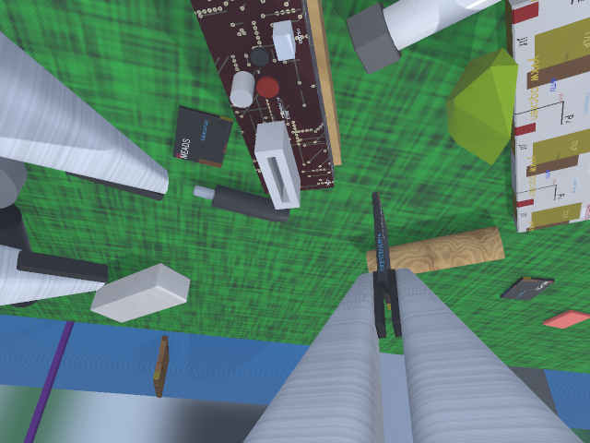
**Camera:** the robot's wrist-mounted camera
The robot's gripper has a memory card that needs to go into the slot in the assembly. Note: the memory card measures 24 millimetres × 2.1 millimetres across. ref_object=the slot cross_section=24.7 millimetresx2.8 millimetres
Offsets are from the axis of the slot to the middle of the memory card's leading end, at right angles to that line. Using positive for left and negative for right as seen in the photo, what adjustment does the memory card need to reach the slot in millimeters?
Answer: +35.5 mm

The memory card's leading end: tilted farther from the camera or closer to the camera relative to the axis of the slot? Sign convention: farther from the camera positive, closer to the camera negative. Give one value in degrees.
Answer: -3.0

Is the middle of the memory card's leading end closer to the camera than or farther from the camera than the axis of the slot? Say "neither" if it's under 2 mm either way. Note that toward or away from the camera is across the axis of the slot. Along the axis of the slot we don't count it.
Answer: farther

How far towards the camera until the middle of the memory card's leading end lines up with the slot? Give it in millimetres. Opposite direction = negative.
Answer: 8.0

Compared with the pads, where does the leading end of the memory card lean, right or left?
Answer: right

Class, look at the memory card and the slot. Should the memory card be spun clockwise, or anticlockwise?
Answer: clockwise

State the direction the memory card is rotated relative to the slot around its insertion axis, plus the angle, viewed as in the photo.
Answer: counterclockwise, 6.4°
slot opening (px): x=278, y=182
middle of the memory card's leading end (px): x=380, y=211
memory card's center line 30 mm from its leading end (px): x=386, y=290
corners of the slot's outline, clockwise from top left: x=266, y=158, x=274, y=157, x=289, y=202, x=282, y=203
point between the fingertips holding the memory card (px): x=385, y=276
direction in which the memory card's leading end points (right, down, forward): [0.04, -0.84, 0.54]
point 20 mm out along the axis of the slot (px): x=275, y=228
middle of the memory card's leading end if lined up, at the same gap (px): x=277, y=200
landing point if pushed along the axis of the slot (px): x=377, y=193
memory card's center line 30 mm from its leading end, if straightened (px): x=388, y=288
